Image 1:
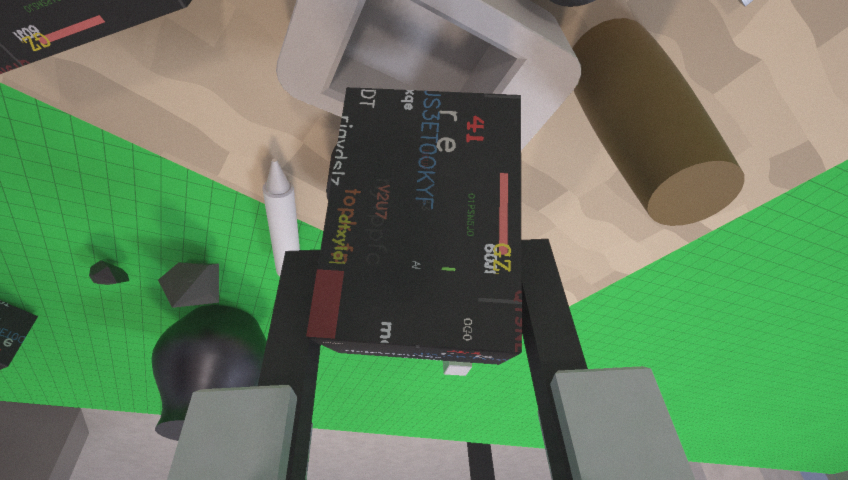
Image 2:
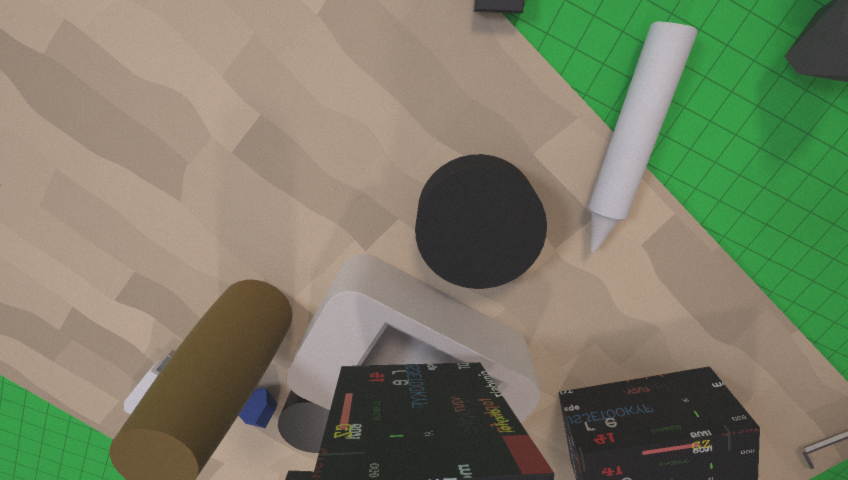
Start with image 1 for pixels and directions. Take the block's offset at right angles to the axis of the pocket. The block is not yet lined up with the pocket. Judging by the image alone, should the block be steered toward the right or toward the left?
Toward the left

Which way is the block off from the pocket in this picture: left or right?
right

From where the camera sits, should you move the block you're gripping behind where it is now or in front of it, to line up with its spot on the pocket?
In front

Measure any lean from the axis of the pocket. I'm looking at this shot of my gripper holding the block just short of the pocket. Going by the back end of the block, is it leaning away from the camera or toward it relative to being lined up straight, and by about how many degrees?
Away from the camera, 21°

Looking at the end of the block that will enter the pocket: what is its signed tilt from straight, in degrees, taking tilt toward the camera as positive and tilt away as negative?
21°

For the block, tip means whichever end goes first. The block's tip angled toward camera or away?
toward

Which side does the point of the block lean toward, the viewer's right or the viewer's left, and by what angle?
The viewer's right, 8°

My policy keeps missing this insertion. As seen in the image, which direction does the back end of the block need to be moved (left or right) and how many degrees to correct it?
Right, 8 degrees

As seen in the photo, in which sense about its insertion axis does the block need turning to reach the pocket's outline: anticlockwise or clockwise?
clockwise

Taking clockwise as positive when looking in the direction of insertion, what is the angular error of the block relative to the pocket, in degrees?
-30°

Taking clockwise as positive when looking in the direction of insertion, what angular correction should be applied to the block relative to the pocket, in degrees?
30°
